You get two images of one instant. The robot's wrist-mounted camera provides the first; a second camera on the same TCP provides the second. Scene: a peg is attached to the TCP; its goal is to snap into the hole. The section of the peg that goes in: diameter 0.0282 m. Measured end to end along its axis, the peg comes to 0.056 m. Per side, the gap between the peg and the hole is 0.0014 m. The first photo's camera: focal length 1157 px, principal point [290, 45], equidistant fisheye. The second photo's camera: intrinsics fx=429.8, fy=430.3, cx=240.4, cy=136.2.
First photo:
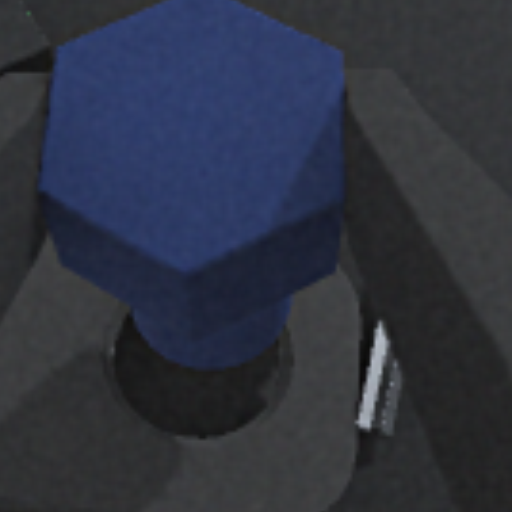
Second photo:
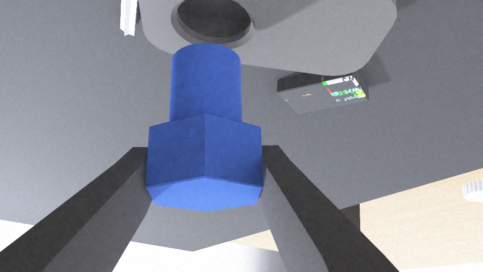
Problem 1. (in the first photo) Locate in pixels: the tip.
[210, 293]
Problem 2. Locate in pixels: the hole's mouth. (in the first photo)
[198, 354]
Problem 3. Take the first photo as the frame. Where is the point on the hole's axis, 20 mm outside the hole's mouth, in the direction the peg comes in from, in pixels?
[205, 313]
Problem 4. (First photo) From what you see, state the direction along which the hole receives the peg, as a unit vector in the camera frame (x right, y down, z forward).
[-0.13, 0.58, 0.80]
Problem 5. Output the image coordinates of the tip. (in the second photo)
[206, 63]
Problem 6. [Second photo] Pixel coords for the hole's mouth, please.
[213, 24]
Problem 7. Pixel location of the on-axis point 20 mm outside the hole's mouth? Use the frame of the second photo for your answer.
[207, 65]
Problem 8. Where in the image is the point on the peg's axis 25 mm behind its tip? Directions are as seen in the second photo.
[206, 118]
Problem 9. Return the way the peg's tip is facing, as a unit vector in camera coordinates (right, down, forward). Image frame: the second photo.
[-0.03, -0.92, 0.39]
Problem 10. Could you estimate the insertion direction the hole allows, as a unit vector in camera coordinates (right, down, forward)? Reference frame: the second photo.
[0.09, -0.91, 0.41]
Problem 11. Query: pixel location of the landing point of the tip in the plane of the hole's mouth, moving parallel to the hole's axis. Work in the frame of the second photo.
[210, 33]
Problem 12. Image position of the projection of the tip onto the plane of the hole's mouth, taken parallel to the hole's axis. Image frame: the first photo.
[204, 325]
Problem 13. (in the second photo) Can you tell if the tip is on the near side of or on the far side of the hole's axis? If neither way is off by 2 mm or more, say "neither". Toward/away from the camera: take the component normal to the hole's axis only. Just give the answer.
Far side
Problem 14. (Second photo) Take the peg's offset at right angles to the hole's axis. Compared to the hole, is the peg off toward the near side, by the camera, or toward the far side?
Toward the far side, 6 mm.
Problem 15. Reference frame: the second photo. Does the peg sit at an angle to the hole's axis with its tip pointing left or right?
Left
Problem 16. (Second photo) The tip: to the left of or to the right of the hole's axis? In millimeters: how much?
0 mm
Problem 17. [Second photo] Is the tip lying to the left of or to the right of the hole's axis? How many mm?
0 mm
